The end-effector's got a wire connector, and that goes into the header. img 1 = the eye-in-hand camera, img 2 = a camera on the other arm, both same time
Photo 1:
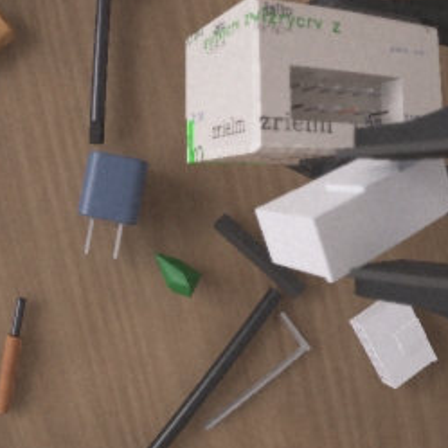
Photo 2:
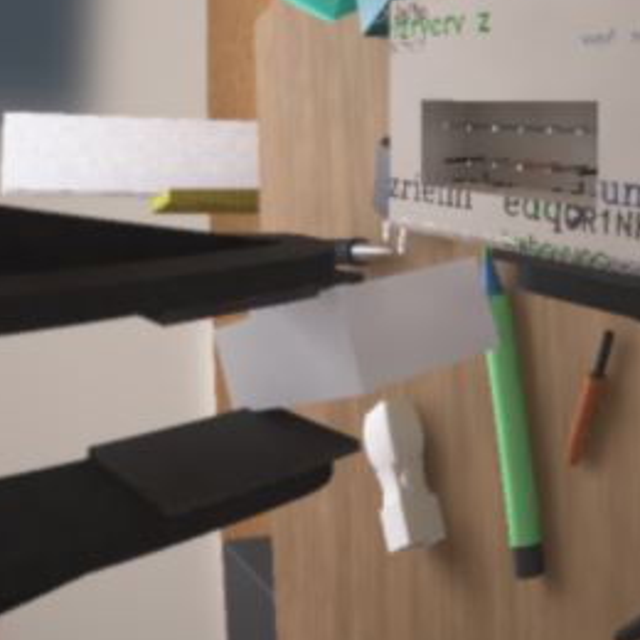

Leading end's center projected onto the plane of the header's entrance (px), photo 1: (311, 205)
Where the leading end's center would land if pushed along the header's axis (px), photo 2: (440, 317)

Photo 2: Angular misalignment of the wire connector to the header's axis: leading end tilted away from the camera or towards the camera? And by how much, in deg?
1.2° away
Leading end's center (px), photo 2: (413, 323)

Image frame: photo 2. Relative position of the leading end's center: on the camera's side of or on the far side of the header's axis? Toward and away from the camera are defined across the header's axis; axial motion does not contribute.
Far side
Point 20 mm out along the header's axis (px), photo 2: (401, 153)
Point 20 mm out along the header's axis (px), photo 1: (394, 86)
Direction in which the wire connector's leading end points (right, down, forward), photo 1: [-0.38, -0.05, 0.92]
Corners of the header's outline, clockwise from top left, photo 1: (289, 64), (401, 78), (403, 127), (290, 119)
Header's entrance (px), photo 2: (500, 148)
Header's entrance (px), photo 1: (350, 97)
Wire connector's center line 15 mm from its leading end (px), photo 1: (359, 209)

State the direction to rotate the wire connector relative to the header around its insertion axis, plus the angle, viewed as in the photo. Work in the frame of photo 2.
clockwise, 22.4°

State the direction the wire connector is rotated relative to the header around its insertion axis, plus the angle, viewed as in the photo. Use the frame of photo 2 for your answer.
counterclockwise, 22.4°
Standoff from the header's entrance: 6.1 mm

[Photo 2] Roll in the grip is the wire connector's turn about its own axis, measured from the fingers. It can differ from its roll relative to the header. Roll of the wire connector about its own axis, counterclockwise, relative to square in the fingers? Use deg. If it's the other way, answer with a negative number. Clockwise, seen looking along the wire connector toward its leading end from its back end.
22.5
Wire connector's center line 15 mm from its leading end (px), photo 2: (341, 342)
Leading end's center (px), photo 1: (323, 205)

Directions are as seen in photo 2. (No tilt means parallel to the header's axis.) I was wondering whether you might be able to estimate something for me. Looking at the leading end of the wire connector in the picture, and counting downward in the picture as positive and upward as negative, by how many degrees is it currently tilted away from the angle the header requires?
-3.3°
